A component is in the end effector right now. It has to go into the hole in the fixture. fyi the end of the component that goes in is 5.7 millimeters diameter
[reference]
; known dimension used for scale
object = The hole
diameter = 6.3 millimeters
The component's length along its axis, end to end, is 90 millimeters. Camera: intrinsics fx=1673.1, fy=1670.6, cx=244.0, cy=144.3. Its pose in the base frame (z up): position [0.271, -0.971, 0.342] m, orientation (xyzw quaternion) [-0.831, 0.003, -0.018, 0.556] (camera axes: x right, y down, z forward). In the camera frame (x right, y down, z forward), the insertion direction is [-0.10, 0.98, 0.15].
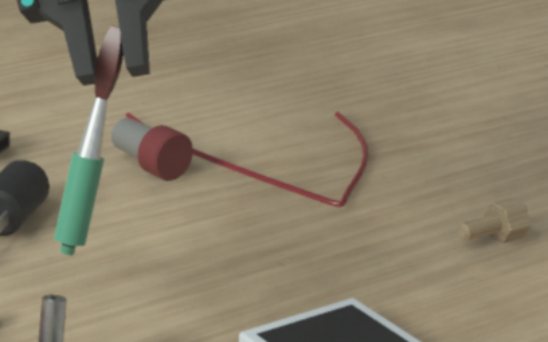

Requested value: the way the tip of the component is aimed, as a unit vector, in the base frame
[-0.21, -0.23, -0.95]
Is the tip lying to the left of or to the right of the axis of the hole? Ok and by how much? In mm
Right, 3 mm
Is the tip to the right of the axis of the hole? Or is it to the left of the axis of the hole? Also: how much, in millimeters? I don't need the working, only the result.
Right, 3 mm
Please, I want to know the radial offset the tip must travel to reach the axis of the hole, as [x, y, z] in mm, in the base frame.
[-3.5, 2.0, -0.2]
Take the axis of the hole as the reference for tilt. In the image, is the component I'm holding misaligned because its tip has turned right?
No
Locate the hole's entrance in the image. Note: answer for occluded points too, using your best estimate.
(54, 297)
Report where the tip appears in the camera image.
(67, 253)
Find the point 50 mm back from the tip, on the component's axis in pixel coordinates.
(94, 128)
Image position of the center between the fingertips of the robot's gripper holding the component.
(113, 75)
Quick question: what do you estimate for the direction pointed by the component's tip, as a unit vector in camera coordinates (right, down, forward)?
[-0.23, 0.96, 0.14]
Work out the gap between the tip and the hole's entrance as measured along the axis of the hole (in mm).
19 mm
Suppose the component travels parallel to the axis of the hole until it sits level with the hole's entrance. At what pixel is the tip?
(63, 299)
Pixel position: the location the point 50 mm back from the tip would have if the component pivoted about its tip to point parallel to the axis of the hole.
(77, 126)
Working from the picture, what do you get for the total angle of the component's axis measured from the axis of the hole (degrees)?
7°
